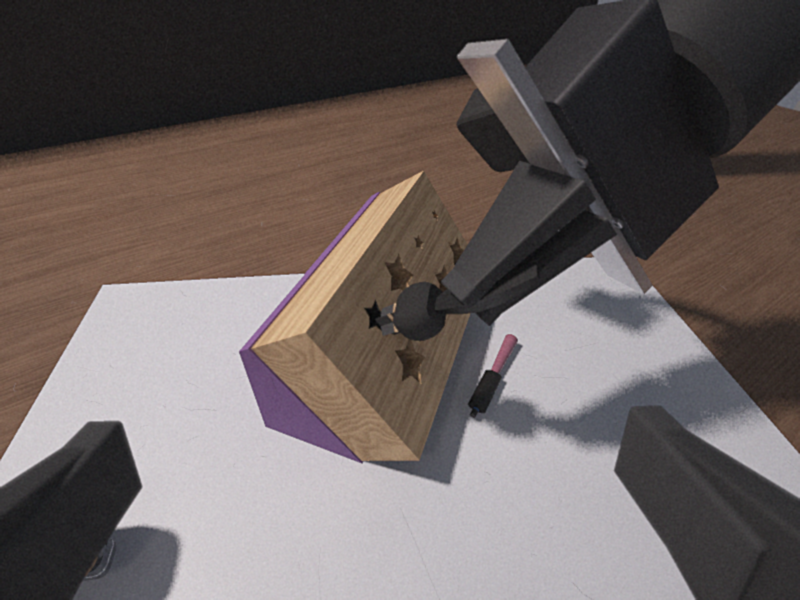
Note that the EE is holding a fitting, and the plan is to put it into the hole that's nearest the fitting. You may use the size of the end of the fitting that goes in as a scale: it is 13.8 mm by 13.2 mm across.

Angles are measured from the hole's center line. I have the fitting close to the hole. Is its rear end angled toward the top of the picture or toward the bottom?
Top
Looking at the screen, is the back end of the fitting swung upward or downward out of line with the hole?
upward
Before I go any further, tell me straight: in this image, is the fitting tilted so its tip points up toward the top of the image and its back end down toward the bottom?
No
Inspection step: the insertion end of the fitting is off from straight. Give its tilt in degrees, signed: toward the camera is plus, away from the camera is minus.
1.9°
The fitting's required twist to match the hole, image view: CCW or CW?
CW
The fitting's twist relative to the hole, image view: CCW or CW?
CCW
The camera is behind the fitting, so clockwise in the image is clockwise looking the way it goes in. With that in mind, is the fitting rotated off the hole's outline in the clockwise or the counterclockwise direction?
It's rotated off in the counterclockwise direction.
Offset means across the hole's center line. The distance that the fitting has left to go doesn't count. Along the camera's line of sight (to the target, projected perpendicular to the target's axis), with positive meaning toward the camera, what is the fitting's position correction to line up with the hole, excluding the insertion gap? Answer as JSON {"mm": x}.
{"mm": 4.5}
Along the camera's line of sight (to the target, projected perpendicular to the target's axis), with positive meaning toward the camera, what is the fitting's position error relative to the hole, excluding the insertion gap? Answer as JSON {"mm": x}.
{"mm": -4.5}
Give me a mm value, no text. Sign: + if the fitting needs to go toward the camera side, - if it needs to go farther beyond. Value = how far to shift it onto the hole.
4.5
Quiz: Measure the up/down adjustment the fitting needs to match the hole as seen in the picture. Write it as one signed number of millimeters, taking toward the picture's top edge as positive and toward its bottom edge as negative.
+4.2 mm
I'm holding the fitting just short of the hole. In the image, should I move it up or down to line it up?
up
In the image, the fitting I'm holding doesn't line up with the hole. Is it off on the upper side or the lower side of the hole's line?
lower
